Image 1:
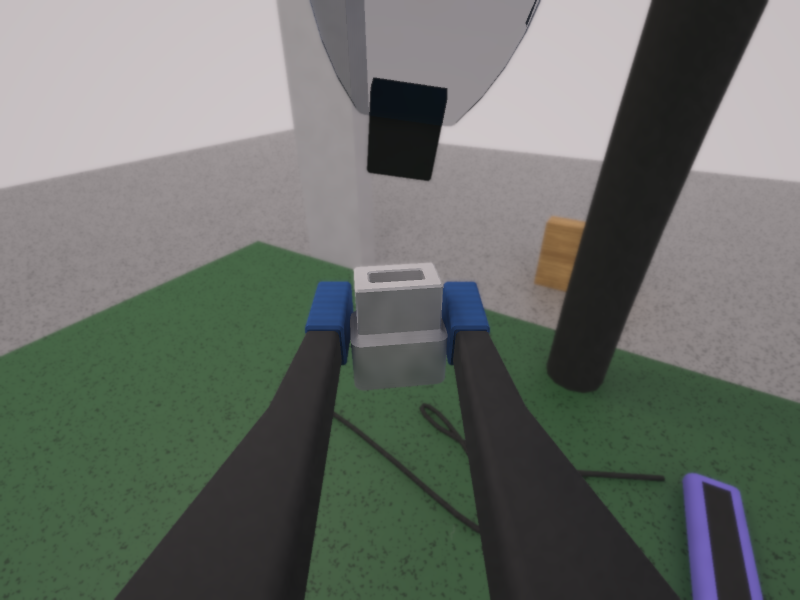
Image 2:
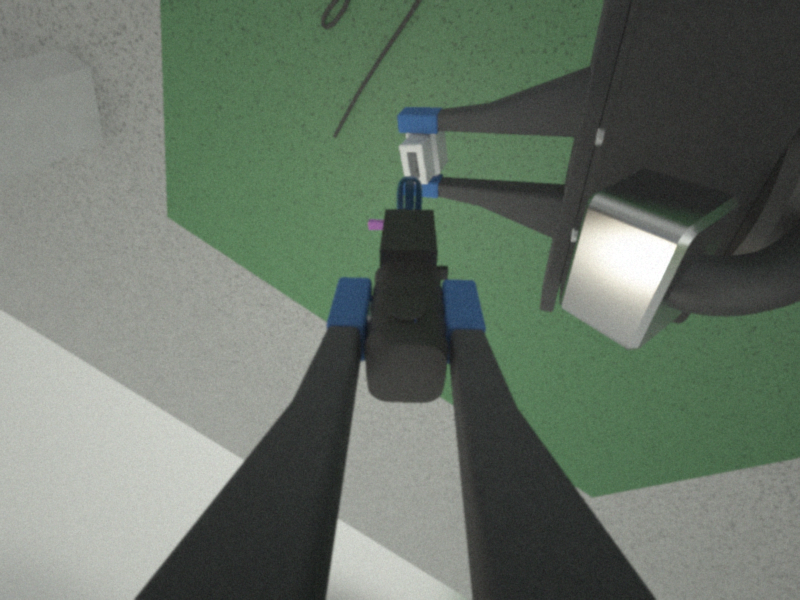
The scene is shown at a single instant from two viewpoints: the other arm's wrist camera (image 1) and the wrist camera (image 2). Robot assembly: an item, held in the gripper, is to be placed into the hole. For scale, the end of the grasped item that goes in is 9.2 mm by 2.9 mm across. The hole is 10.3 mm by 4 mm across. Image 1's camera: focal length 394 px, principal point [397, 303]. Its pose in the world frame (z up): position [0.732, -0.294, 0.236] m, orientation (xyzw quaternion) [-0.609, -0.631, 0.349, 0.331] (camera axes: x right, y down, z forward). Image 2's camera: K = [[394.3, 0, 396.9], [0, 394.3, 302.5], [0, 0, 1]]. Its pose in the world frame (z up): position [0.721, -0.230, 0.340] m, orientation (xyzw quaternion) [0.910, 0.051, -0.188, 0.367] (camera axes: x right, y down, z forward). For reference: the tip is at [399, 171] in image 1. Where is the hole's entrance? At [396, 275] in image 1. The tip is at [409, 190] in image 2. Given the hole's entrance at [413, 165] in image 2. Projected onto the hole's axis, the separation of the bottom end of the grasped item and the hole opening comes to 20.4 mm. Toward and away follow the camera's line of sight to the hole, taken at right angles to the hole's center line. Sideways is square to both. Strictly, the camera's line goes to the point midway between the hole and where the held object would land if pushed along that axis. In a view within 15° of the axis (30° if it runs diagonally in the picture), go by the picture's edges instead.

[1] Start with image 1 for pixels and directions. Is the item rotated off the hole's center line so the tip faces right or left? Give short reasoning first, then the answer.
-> Tip at [399, 171]
10 mm back along its center line: [408, 101]
If it were straight, that would be at [399, 92]
The difference has a component of 8.6 px right
At about 7.88 px/mm, that's 8.6 / 7.88 = 1.1 mm
Its back end leans asin(1.1 / 10) = 6° that way, so its tip points left
=> left

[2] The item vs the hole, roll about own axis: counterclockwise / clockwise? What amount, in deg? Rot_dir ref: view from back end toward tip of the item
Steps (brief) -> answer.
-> Across its tip, its midline runs from [369, 167] to [429, 175]
Matched to the hole, that would run from [369, 170] to [429, 172]
So it's rolled about 10° clockwise
=> clockwise, 10 degrees

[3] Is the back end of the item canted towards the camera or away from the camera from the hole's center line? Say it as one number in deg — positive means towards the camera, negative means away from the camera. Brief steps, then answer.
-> If it were straight, the item would be seen about 76° from end-on
It's seen about 55° from end-on
Its back end leans 76 - 55 = 21° towards the camera, so its tip points away from the camera
=> 21

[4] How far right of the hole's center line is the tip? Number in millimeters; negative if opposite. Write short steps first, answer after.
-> Tip at [399, 171], hole at [396, 275]
Gap along the axis ≈ 20.4 mm
Pushed straight in, it lands at [399, 293]
Its miss has a component of 3.0 px right
Scale that way ≈ 5.6 px/mm
Offset = 3.0 / 5.6 = 0.5 mm
=> 0.5

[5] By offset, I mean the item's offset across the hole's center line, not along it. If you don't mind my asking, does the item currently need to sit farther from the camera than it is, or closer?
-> farther
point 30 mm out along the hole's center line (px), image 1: [395, 92]
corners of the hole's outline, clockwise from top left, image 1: [368, 271], [422, 268], [426, 278], [369, 282]
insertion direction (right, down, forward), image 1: [0.01, 0.84, 0.54]
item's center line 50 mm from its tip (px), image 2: [408, 263]
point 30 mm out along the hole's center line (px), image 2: [381, 202]
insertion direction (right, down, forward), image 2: [0.38, -0.65, 0.66]
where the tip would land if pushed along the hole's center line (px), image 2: [428, 165]
